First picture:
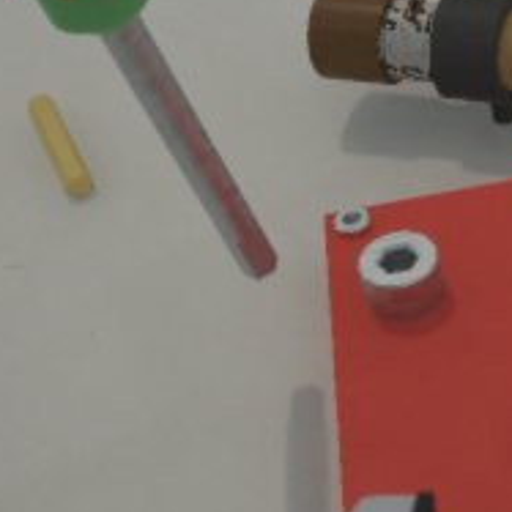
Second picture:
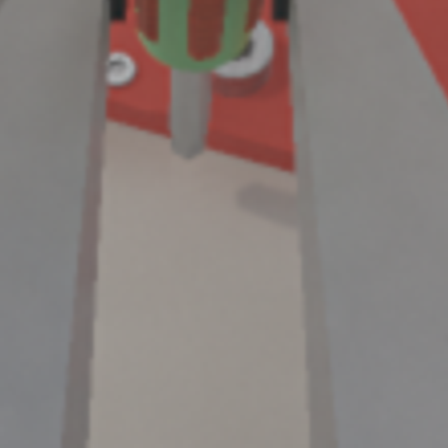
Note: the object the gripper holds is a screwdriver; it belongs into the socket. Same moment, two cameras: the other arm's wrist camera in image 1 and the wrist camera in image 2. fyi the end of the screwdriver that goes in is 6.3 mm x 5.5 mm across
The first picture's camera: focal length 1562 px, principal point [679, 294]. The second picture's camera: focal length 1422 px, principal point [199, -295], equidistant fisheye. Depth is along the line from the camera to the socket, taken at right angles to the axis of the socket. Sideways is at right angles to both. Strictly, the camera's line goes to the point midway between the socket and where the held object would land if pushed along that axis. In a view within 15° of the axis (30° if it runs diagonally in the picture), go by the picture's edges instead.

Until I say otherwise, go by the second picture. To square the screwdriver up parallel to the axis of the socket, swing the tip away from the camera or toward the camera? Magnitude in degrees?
Toward, 7.7 degrees

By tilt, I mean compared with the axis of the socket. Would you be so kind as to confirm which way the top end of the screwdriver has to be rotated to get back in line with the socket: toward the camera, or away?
Away

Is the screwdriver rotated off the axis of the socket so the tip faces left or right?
Left

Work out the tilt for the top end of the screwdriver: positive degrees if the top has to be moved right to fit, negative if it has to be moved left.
-2.1°

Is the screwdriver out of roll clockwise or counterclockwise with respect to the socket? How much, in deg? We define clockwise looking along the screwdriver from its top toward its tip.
Counterclockwise, 18.1 degrees

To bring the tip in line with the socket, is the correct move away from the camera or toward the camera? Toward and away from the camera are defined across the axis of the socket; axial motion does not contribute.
Away

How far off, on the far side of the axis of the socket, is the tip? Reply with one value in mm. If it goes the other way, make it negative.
-20.9
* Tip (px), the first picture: [262, 267]
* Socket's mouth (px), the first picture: [397, 258]
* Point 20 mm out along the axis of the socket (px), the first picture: [373, 170]
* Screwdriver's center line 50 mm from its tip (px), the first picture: [134, 51]
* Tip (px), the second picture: [188, 144]
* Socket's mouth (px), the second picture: [235, 43]
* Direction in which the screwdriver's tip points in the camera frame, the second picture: [-0.02, 0.56, 0.83]
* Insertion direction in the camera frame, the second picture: [0.02, 0.66, 0.75]
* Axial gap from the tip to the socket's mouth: 2.4 mm
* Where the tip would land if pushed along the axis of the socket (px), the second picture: [188, 149]
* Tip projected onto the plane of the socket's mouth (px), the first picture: [265, 277]
